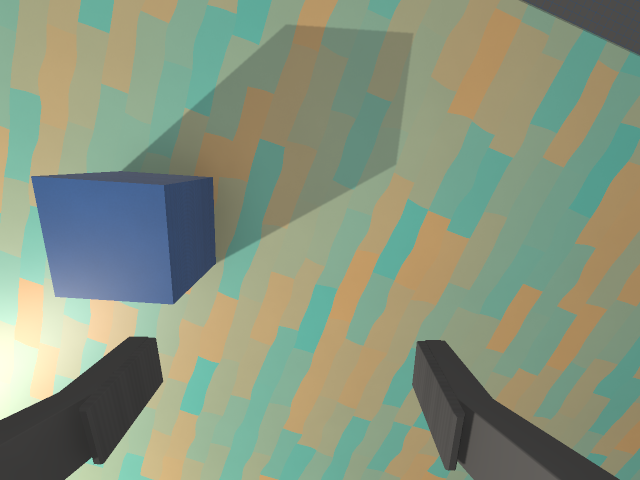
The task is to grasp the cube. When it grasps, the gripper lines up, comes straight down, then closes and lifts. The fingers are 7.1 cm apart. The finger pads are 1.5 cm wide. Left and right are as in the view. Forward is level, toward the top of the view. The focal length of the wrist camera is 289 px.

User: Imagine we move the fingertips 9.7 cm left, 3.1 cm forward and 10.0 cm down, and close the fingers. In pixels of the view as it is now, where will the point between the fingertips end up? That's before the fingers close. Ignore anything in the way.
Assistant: (141, 200)

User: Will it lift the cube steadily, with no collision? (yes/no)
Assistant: yes

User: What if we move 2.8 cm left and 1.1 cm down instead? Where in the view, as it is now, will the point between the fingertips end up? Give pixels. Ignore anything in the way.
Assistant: (203, 336)

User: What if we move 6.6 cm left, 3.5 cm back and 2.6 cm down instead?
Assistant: (135, 389)

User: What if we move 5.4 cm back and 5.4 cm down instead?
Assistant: (303, 379)

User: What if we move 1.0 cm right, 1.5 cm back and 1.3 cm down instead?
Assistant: (322, 372)
